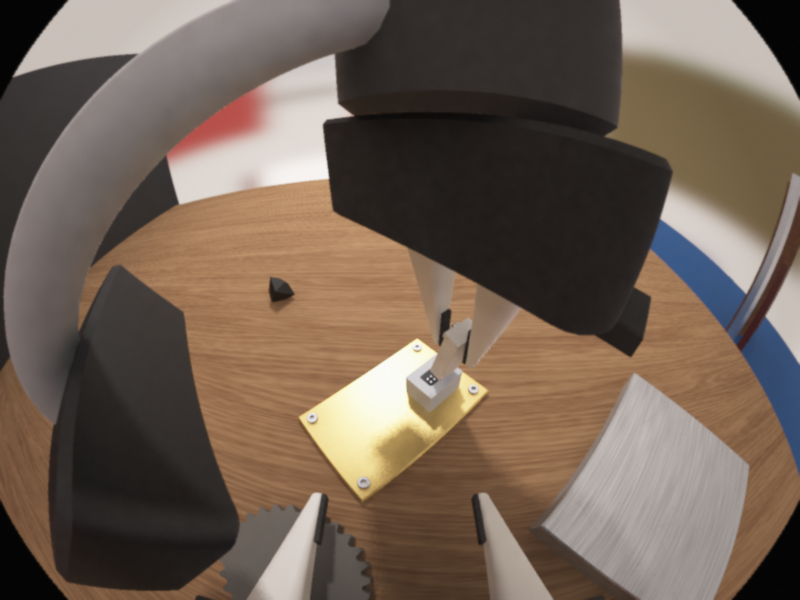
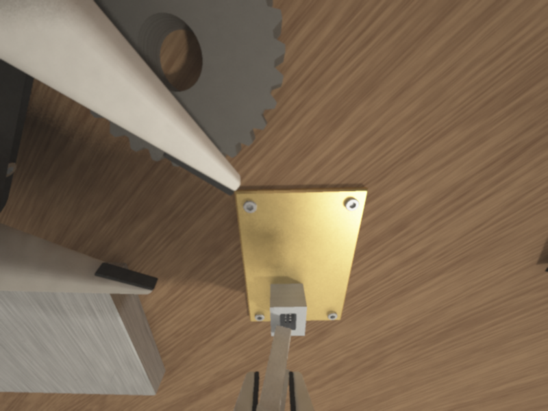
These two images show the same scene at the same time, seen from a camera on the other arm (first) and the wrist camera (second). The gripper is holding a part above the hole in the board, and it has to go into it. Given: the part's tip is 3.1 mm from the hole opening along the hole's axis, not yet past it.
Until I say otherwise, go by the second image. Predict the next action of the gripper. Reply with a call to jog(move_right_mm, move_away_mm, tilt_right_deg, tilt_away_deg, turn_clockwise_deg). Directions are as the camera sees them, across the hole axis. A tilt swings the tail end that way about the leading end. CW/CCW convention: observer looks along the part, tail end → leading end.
jog(2.5, -2.9, 13, 0, -4)

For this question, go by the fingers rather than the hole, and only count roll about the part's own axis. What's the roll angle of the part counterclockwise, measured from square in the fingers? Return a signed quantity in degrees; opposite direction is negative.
-3

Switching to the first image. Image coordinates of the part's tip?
(443, 369)

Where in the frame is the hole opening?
(434, 374)

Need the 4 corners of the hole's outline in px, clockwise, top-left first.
(418, 377), (437, 362), (449, 371), (430, 386)

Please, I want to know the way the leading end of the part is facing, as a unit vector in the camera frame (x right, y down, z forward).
[-0.13, 0.67, 0.73]

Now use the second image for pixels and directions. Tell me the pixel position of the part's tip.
(283, 334)

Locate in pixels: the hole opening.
(288, 322)

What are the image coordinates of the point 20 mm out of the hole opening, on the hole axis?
(292, 380)

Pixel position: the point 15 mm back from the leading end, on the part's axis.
(275, 377)

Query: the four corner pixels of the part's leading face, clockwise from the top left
(276, 324), (291, 328), (289, 343), (274, 339)

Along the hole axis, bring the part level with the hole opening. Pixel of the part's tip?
(282, 326)

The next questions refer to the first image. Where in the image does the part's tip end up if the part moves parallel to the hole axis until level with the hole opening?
(443, 373)
